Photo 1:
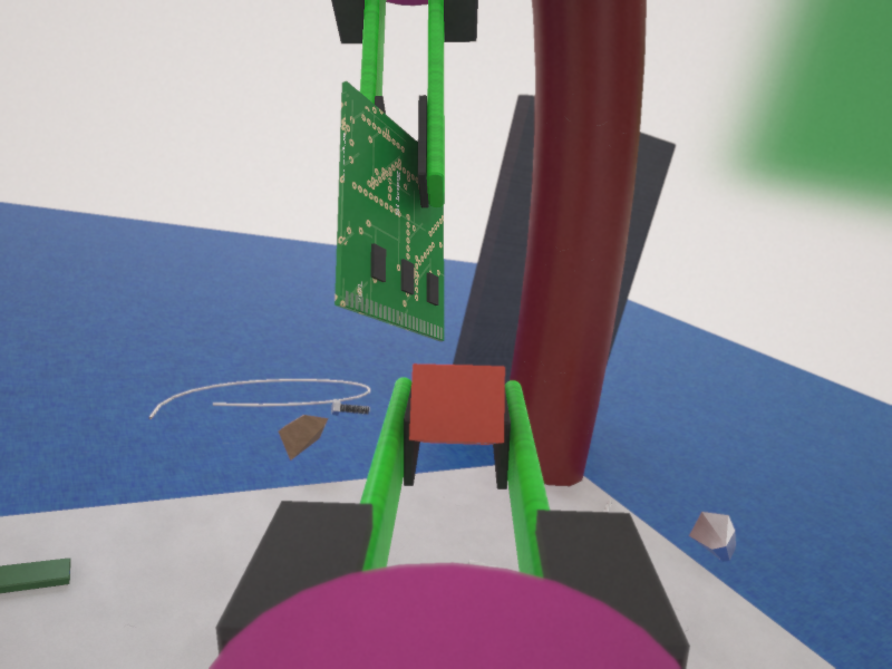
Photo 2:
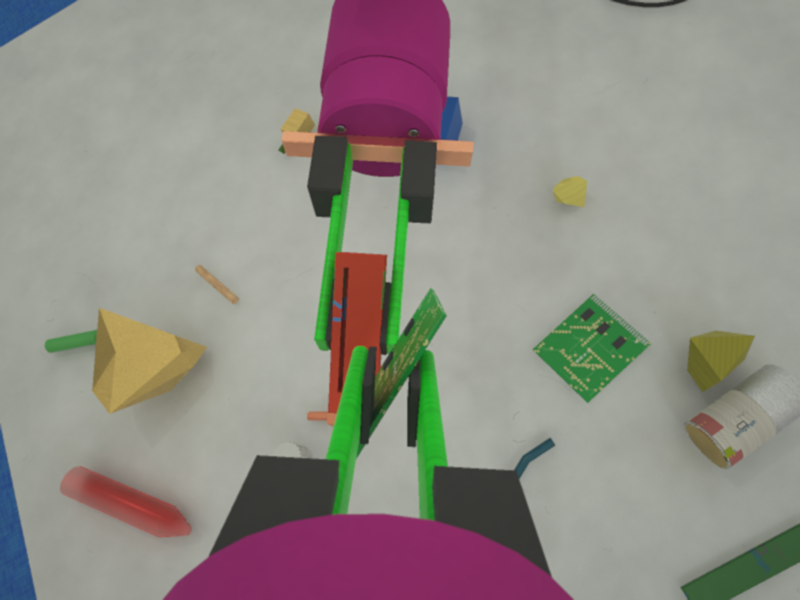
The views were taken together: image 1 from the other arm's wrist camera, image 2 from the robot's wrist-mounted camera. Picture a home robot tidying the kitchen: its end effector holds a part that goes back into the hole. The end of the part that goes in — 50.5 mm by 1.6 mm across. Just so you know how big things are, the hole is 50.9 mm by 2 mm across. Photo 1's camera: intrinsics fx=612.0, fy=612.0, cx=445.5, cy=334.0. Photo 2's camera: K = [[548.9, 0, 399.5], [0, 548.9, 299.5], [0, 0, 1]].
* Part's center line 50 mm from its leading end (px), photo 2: (394, 383)
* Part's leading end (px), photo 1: (396, 325)
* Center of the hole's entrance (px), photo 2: (343, 330)
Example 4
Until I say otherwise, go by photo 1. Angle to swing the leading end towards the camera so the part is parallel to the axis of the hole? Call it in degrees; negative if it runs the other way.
-1
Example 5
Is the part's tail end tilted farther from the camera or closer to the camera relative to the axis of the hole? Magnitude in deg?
Farther, 1°
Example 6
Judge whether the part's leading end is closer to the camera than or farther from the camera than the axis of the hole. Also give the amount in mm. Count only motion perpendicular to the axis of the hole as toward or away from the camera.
Farther, 2.6 mm
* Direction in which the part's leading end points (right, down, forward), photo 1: [0.01, 0.98, -0.21]
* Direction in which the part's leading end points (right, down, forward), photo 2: [0.00, -0.13, 0.99]
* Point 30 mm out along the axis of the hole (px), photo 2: (330, 344)
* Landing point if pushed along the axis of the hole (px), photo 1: (394, 379)
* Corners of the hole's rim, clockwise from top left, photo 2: (343, 267), (348, 268), (342, 392), (337, 391)
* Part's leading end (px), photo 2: (396, 345)
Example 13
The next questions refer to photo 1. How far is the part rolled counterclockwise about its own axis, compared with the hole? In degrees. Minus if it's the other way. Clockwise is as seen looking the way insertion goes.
-28
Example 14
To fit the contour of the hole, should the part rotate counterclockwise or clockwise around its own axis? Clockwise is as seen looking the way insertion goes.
Counterclockwise
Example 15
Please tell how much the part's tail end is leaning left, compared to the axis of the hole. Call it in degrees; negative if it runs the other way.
2
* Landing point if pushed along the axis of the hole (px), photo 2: (398, 338)
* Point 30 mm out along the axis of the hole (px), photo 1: (480, 271)
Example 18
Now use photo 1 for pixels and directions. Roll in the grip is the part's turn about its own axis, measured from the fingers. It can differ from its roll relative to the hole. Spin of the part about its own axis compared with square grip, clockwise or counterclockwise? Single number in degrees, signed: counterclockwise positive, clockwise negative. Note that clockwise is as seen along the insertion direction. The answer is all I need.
-28
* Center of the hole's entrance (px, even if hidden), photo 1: (478, 381)
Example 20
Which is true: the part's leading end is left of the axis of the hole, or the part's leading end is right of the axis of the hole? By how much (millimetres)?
Left, 22.2 mm
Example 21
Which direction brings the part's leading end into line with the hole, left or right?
Right
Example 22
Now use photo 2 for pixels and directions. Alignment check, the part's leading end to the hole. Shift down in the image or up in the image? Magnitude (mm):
Up, 3.1 mm
